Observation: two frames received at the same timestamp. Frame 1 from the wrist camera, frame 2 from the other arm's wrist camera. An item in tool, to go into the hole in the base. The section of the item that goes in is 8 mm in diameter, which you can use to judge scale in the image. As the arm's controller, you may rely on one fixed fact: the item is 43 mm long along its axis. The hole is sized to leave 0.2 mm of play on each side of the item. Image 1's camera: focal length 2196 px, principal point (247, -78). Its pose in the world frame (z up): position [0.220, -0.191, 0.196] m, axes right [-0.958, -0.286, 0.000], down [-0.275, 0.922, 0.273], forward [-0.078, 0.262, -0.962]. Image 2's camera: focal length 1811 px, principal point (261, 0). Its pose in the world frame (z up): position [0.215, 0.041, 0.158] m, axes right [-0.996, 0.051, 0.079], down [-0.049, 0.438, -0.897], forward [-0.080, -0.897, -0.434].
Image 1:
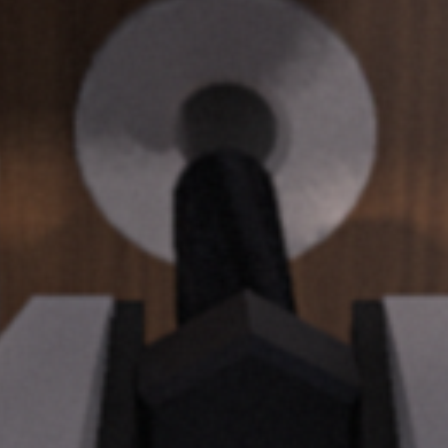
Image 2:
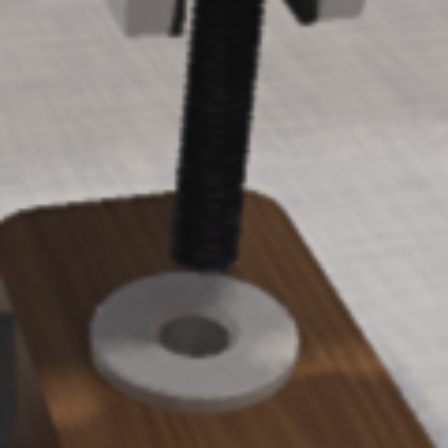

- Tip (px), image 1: (224, 195)
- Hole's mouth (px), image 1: (225, 135)
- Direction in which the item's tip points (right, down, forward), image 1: [-0.04, -0.22, 0.98]
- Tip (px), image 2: (202, 257)
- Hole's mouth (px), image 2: (194, 329)
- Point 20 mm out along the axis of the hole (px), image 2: (206, 181)
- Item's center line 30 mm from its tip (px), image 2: (228, 10)
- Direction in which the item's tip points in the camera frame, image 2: [-0.10, 0.92, 0.37]
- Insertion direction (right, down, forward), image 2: [-0.08, 0.90, 0.43]
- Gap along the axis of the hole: 10.4 mm
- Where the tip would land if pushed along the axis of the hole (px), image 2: (196, 333)
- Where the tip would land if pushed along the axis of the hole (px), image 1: (225, 144)

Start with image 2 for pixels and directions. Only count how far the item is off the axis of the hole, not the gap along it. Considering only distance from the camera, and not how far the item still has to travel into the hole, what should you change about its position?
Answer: Move it farther from the camera

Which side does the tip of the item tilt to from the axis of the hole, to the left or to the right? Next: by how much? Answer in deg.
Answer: Left, 1°

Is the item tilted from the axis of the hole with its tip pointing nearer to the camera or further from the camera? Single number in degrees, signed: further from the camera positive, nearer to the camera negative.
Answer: -4

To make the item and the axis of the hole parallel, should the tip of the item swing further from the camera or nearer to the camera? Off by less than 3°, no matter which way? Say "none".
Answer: Further

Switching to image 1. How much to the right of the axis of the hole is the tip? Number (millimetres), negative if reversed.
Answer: 0.0
